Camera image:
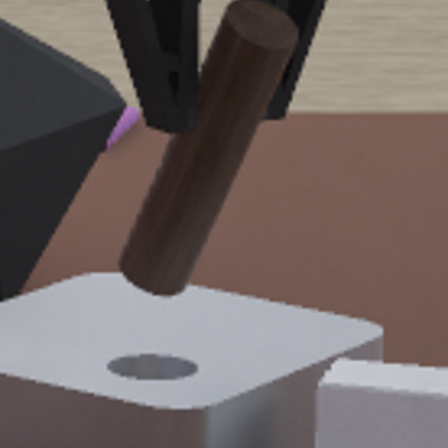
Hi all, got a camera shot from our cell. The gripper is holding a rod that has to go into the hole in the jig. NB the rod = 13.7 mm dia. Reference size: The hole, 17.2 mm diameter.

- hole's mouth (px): (152, 367)
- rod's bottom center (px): (153, 271)
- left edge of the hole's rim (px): (106, 365)
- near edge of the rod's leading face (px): (147, 292)
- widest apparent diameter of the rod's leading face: 74 px
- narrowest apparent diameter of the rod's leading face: 44 px
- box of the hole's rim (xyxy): [106, 354, 198, 380]
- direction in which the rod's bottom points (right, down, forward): [-0.37, 0.65, 0.66]
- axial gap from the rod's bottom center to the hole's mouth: 16.6 mm
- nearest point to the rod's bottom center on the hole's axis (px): (154, 280)
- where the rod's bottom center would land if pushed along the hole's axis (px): (151, 357)
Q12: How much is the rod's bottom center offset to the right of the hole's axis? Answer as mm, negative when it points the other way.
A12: -0.3
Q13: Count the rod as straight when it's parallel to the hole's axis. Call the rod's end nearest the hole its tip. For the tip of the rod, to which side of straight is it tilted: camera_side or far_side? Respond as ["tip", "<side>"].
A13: ["tip", "far_side"]
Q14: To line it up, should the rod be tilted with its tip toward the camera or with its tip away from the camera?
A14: Tilt it 24° with its tip toward the camera.
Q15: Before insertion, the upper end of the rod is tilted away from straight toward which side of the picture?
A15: Right
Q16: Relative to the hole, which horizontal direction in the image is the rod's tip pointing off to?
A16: Left
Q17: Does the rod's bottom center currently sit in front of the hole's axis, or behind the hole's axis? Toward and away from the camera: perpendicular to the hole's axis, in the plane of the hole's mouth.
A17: behind
